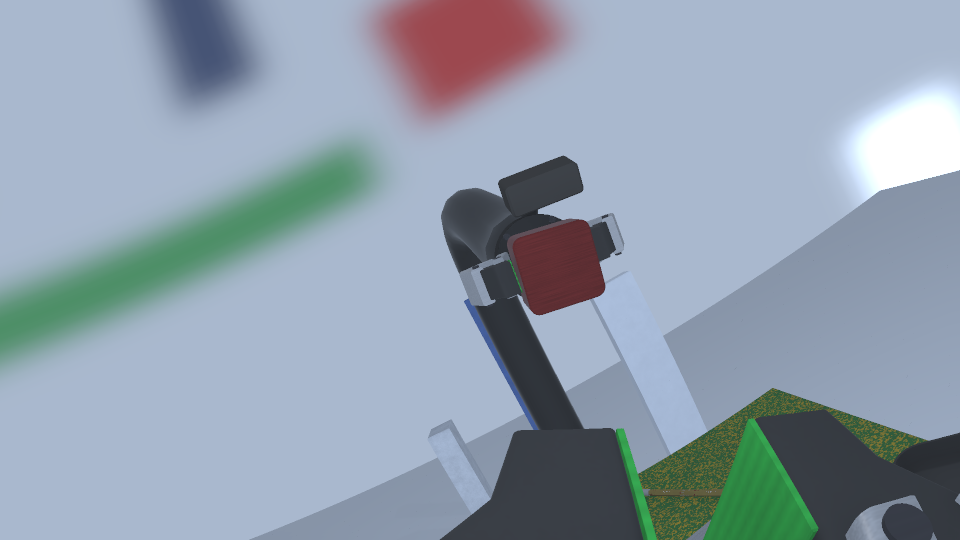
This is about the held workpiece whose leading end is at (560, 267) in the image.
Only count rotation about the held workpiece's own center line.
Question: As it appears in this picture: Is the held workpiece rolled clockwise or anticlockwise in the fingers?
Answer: clockwise
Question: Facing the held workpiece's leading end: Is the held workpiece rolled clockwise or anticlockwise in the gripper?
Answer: clockwise
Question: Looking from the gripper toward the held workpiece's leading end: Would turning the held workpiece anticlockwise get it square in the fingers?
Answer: no
